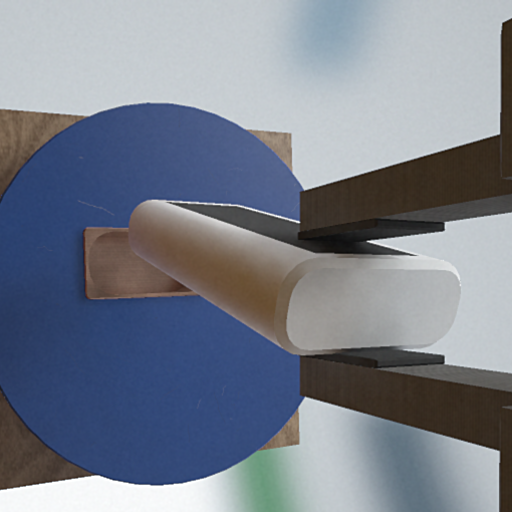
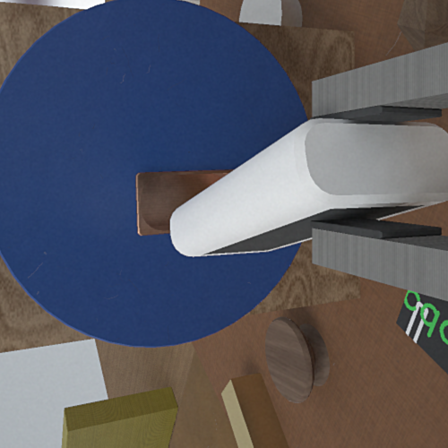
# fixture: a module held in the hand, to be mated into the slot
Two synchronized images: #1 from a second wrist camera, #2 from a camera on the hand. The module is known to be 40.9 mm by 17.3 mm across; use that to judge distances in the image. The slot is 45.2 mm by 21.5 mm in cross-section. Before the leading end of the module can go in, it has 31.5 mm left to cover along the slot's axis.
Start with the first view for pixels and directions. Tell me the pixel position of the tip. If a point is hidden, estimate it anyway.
(191, 230)

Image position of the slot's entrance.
(151, 262)

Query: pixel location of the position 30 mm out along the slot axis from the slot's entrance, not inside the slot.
(185, 257)

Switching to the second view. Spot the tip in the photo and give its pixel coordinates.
(226, 229)

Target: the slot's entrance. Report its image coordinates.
(195, 201)

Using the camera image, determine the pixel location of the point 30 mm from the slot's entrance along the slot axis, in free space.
(227, 205)

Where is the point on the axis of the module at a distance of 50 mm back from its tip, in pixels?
(304, 195)

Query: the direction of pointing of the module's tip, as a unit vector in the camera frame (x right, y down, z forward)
[-0.34, 0.26, 0.90]

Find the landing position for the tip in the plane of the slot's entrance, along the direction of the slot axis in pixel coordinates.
(192, 221)

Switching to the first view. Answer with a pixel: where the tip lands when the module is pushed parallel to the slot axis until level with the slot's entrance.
(155, 240)

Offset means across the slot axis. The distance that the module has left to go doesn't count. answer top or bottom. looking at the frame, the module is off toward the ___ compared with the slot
top

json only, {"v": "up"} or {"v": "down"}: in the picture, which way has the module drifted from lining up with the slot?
{"v": "up"}

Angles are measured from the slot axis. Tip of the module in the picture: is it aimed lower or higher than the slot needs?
higher

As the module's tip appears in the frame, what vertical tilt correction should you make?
Tip tilted down

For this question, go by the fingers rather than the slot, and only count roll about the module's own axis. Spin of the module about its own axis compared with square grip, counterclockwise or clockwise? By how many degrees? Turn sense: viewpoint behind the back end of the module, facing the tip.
counterclockwise, 0.1°

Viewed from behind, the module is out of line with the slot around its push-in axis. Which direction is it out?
Clockwise

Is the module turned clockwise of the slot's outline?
Yes.

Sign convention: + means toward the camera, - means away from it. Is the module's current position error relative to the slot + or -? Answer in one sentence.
The error is -.

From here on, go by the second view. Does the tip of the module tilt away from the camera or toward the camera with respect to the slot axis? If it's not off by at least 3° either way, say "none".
away

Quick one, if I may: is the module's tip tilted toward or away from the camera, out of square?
Away
